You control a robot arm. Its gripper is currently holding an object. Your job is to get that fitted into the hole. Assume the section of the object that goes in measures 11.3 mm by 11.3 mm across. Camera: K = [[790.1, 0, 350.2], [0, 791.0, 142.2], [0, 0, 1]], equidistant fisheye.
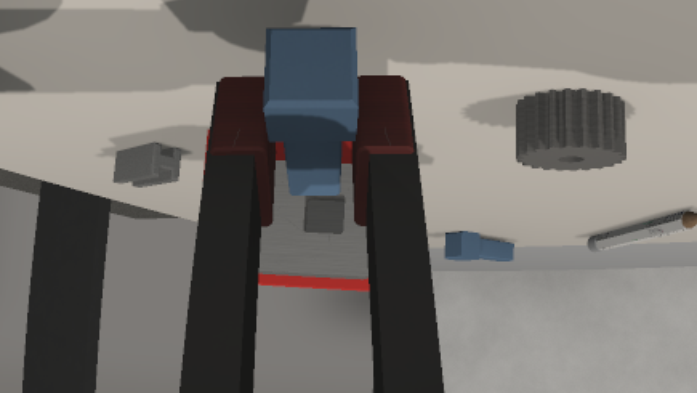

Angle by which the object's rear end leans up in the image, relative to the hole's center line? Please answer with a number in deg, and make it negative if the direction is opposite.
10.6
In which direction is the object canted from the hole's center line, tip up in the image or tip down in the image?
down
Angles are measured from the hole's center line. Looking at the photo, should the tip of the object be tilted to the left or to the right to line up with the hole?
To the right.
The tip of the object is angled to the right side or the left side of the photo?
It is angled to the left side.
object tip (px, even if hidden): (314, 173)
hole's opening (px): (324, 213)
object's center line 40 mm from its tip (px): (311, 89)
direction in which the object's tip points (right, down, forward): [-0.03, 0.41, 0.91]
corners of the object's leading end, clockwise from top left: (293, 153), (336, 153), (336, 193), (293, 193)
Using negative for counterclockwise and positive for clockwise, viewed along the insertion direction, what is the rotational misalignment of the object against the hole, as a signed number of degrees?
-4.1°
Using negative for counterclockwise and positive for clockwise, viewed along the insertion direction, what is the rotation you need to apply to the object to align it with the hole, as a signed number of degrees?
+4.1°
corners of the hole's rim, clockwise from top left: (305, 192), (345, 194), (343, 234), (303, 232)
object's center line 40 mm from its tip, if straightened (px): (303, 127)
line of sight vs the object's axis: 22.1°
